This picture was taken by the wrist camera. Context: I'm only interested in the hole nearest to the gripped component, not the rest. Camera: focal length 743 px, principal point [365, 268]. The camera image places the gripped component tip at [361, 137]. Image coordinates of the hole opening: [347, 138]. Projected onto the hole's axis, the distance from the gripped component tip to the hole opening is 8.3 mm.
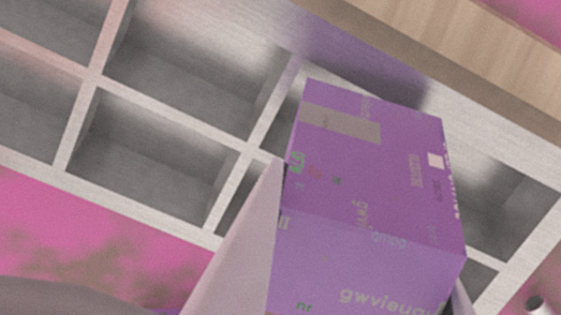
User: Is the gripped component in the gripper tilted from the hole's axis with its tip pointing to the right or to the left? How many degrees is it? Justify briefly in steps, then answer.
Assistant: Tip at [361, 137]
50 mm back along its center line: [357, 242]
If it were straight, that would be at [371, 249]
The difference has a component of 13.9 px to the left
At about 5.05 px/mm, that's 13.9 / 5.05 = 2.8 mm
Its rear end leans asin(2.8 / 50) = 3° that way, so its tip points to the right
Answer: 3° right

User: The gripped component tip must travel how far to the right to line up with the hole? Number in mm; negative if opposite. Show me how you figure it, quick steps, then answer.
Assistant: Tip at [361, 137], hole at [347, 138]
Gap along the axis ≈ 8.3 mm
Pushed straight in, it lands at [360, 123]
Its miss has a component of 13.5 px to the right
Scale that way ≈ 3.79 px/mm
Offset = 13.5 / 3.79 = 3.6 mm
Answer: -3.6

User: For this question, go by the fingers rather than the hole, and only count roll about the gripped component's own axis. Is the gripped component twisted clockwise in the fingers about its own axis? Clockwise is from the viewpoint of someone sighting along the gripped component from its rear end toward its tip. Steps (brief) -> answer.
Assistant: Across its tip, its midline runs from [298, 118] to [422, 155]
Square in the fingers, that would run from [307, 100] to [412, 172]
So it's rolled about 19° anticlockwise
Answer: No

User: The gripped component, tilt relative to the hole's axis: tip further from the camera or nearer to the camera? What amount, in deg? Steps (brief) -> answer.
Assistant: Tip at [361, 137]
50 mm back along its center line: [357, 242]
If it were straight, that would be at [371, 249]
The difference has a component of 7.6 px nearer to the camera
At about 4.17 px/mm, that's 7.6 / 4.17 = 1.8 mm
Its rear end leans asin(1.8 / 50) = 2° that way, so its tip points further from the camera
Answer: 2° further

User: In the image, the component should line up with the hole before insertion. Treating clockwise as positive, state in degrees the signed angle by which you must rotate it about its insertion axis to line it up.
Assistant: +12°

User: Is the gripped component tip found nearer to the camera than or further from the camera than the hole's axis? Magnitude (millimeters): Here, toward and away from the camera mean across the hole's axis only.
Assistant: 4.0 mm nearer

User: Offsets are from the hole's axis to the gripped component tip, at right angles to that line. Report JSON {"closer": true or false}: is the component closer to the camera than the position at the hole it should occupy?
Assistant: {"closer": true}

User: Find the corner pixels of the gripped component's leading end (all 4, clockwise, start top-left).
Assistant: [309, 79], [436, 118], [408, 190], [288, 155]

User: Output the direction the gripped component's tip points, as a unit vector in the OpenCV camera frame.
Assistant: [0.01, -0.56, 0.83]
